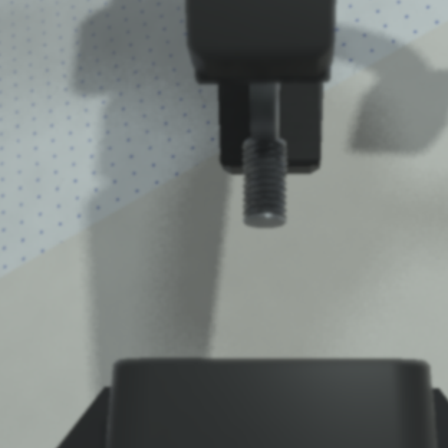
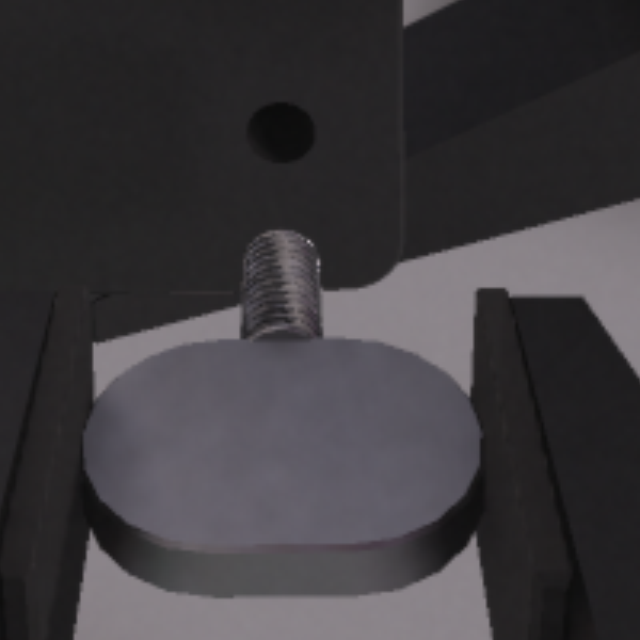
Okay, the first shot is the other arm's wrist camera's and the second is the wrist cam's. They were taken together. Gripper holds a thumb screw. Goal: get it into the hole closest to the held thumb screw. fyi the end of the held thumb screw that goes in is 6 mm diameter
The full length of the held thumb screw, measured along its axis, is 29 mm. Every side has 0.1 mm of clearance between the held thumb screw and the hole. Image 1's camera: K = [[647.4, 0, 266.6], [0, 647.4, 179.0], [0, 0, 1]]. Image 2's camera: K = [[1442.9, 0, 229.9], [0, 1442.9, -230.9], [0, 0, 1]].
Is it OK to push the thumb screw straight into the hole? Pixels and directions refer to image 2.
Yes. It's lined up and straight, so push it straight in.
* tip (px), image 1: (264, 223)
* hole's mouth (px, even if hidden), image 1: (264, 364)
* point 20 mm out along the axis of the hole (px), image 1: (264, 208)
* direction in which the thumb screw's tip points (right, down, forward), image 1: [0.00, 0.94, -0.34]
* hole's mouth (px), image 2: (281, 133)
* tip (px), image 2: (281, 260)
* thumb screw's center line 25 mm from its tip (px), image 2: (281, 518)
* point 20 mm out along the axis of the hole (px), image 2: (281, 276)
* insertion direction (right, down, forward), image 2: [0.03, -0.31, 0.95]
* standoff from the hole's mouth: 18.0 mm
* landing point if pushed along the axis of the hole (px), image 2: (281, 133)
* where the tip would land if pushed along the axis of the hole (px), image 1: (264, 364)
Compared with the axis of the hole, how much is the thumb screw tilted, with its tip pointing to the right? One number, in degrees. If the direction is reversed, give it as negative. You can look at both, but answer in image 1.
0
